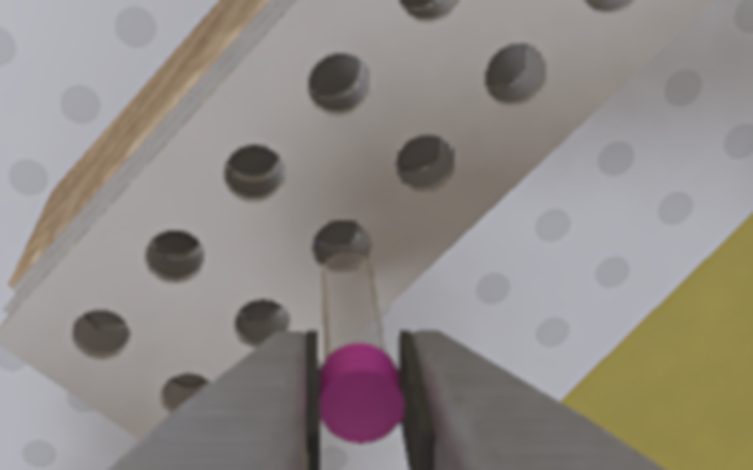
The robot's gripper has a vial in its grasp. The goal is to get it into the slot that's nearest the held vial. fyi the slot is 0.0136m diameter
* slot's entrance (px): (341, 246)
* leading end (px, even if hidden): (346, 274)
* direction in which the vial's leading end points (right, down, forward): [0.02, -0.35, 0.94]
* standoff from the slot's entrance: 8.3 mm
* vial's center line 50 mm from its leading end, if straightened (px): (384, 402)
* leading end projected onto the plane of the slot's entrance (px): (342, 258)
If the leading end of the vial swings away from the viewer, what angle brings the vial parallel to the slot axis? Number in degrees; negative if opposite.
-5
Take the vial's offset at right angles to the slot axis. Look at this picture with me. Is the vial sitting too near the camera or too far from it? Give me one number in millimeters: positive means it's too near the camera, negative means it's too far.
-2.9 mm
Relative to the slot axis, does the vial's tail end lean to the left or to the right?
left
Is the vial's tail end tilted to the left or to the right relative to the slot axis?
left
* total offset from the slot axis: 3.0 mm
